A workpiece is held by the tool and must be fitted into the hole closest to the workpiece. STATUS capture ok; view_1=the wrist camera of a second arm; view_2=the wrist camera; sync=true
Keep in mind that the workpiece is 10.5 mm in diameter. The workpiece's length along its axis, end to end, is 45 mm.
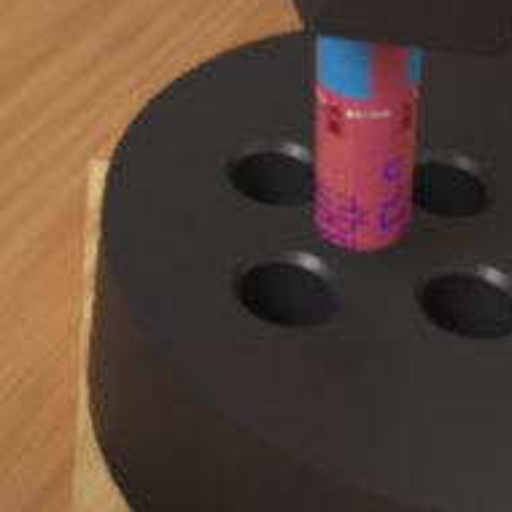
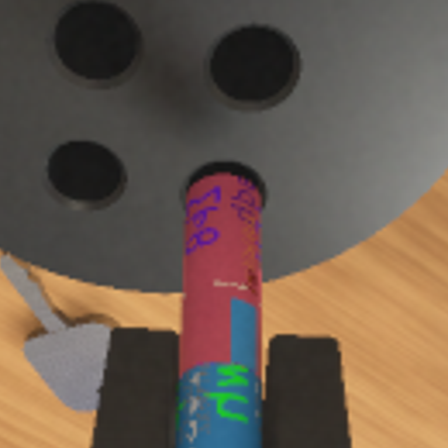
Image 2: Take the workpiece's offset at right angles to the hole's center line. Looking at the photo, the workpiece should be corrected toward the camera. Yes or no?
No

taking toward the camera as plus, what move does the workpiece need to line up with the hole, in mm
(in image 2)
-7.2 mm

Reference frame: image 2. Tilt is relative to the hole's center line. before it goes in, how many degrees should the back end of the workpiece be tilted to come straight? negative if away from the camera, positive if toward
+9°

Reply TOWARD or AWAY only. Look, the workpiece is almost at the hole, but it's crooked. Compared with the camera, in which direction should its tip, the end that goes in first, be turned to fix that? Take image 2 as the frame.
AWAY

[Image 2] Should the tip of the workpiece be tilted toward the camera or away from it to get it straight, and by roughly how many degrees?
Away from the camera, 9°
